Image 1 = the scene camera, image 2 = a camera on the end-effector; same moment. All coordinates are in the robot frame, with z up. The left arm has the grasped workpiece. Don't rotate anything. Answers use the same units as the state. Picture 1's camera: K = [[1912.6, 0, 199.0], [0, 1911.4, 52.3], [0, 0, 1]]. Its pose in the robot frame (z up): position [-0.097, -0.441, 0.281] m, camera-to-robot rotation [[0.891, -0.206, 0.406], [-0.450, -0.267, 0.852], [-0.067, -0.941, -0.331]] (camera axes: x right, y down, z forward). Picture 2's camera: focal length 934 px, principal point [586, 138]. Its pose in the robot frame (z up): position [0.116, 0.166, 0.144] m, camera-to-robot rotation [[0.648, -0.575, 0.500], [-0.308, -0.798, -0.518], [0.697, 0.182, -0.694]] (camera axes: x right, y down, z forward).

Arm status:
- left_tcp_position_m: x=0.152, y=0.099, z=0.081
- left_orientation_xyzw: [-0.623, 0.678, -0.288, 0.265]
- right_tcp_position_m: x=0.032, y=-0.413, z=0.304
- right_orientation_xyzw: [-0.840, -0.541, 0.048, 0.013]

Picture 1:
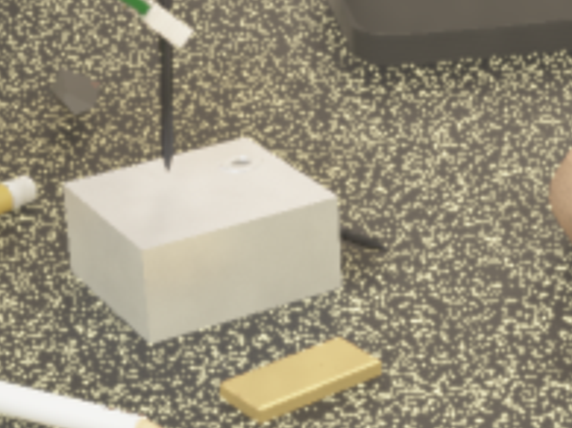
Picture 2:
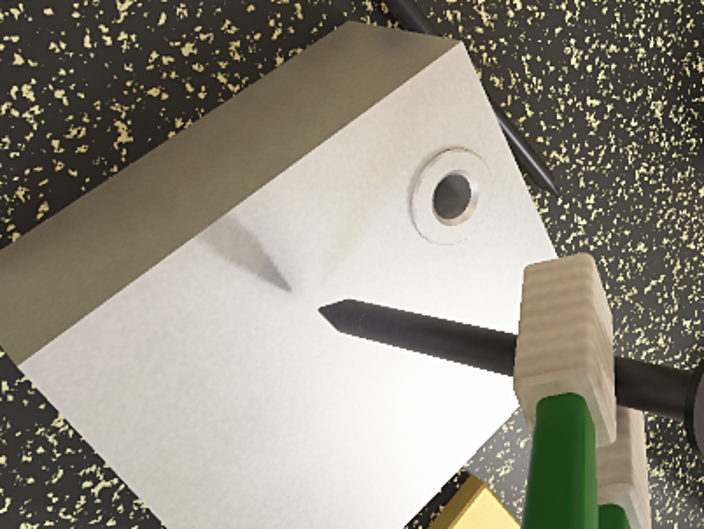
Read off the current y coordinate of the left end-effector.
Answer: 0.099
